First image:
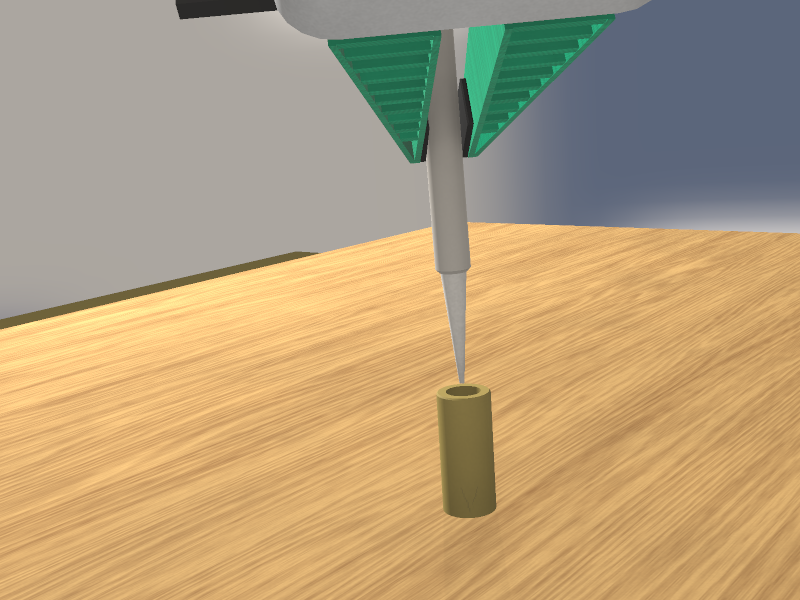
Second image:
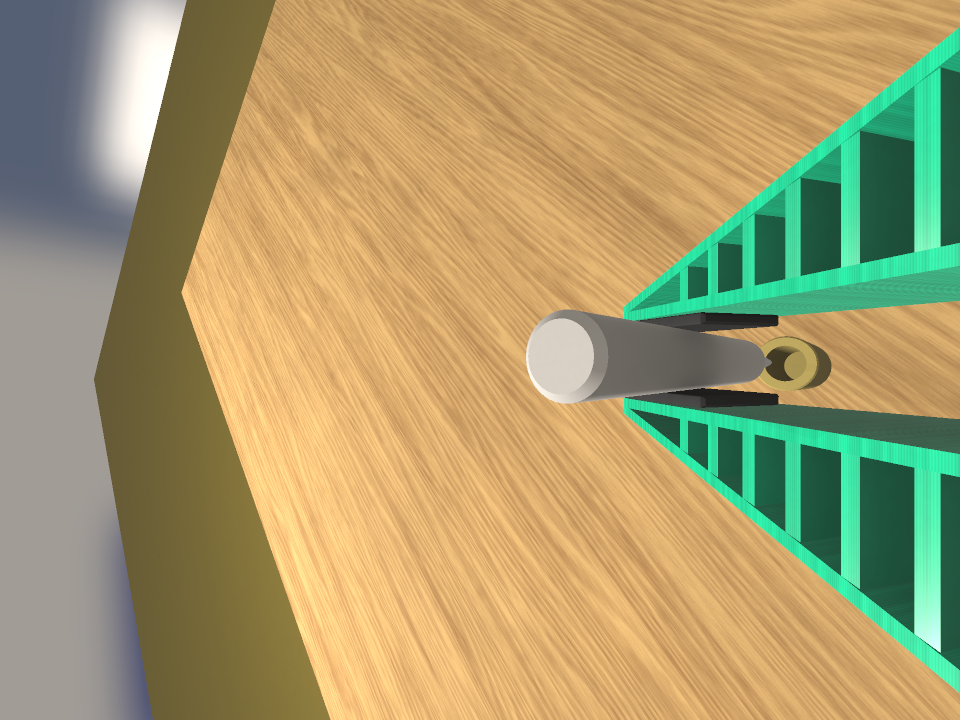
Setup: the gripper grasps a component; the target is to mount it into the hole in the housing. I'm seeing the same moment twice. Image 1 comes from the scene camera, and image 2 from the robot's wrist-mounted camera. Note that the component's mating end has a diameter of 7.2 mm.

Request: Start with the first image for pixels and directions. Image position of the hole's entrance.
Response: [463, 390]
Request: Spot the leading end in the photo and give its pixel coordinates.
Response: [462, 382]
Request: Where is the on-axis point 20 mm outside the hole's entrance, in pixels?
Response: [459, 320]
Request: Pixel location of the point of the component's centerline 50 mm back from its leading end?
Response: [448, 204]
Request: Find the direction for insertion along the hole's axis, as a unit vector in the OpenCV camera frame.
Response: [0.06, 0.98, 0.20]
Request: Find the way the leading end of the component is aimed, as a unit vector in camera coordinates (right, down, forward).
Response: [0.09, 0.98, 0.20]
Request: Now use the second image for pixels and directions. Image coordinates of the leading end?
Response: [768, 362]
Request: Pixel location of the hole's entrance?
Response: [785, 363]
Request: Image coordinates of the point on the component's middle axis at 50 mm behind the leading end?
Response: [718, 361]
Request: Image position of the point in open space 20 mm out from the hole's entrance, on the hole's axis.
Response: [770, 361]
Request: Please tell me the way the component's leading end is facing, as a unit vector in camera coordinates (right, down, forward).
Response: [0.66, 0.01, 0.75]
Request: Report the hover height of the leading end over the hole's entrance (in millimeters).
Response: 1.3 mm
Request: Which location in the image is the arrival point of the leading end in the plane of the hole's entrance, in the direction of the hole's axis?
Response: [769, 362]
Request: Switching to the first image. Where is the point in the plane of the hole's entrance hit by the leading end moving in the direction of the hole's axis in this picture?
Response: [462, 387]
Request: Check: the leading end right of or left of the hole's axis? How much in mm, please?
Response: Left, 0.3 mm
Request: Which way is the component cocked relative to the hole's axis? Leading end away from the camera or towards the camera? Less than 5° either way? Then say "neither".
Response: neither
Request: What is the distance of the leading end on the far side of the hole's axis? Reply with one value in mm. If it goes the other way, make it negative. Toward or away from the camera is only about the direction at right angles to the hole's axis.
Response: 3.6
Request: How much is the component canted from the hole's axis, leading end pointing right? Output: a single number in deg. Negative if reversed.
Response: 1
